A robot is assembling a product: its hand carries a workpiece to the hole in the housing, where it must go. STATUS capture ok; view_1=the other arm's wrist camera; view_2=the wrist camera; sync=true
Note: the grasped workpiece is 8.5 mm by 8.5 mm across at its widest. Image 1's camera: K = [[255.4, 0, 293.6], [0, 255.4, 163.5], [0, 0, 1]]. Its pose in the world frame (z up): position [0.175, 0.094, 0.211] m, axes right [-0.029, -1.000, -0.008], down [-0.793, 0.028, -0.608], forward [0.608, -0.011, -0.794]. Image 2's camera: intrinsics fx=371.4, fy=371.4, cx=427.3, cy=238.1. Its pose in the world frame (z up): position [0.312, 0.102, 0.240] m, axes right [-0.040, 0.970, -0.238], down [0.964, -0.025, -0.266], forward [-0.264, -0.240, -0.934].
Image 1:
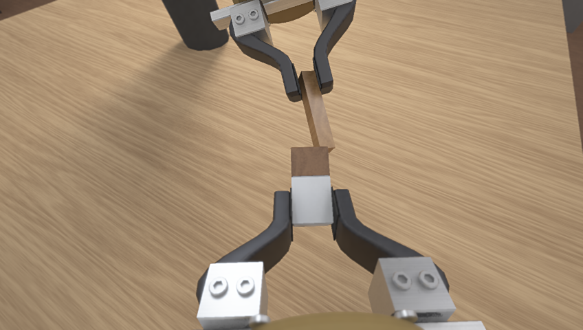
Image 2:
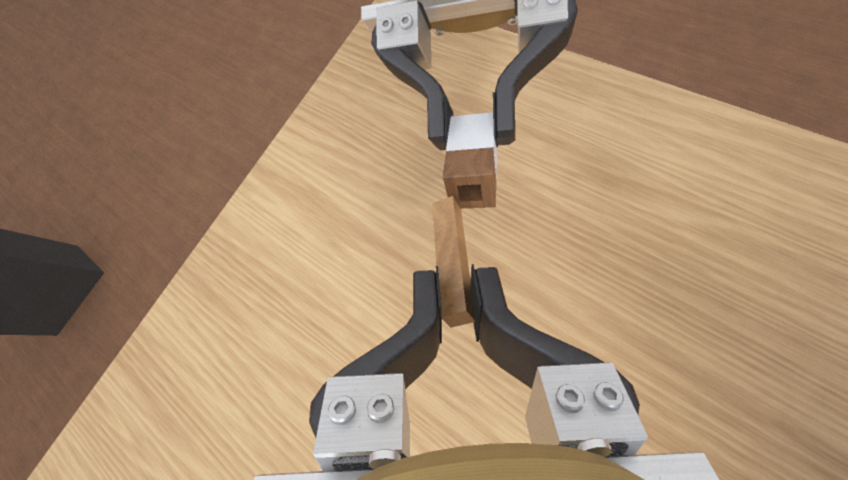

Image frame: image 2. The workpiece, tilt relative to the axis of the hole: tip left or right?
left
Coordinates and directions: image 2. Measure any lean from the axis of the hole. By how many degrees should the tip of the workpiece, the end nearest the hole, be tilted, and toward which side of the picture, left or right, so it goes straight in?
9° to the right
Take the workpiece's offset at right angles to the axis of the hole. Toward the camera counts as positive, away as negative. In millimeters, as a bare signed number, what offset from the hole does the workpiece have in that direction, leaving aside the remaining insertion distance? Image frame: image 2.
-6
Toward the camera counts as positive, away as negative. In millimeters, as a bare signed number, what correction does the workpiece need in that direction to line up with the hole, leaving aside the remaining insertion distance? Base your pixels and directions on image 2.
6
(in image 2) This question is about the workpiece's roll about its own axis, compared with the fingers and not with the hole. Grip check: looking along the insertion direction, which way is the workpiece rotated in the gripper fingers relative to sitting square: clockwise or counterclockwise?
Counterclockwise
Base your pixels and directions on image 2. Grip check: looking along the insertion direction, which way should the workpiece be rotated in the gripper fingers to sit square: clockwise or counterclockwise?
Clockwise
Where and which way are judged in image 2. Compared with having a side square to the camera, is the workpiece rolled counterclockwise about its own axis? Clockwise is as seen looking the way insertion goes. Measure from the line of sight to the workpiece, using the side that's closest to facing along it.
yes
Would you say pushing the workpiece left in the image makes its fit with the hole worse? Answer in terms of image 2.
Yes
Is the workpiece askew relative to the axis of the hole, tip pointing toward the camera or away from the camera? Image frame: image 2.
away
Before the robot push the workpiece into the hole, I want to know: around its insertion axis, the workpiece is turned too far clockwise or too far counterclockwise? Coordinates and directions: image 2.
Too far counterclockwise
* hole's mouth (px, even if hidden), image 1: (308, 152)
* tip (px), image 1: (325, 150)
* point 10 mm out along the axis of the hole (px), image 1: (307, 134)
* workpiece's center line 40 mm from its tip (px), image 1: (308, 86)
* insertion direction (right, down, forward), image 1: [0.03, 0.96, -0.28]
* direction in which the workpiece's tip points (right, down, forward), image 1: [0.20, 0.94, -0.27]
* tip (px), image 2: (446, 206)
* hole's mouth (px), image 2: (470, 193)
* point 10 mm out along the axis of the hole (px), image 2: (468, 213)
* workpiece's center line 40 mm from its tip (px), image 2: (456, 298)
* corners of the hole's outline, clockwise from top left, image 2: (456, 185), (480, 184), (482, 200), (460, 201)
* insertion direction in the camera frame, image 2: [0.12, -0.80, 0.58]
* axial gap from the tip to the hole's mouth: 2 mm
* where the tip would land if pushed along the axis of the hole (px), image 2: (447, 202)
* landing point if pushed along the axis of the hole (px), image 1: (325, 154)
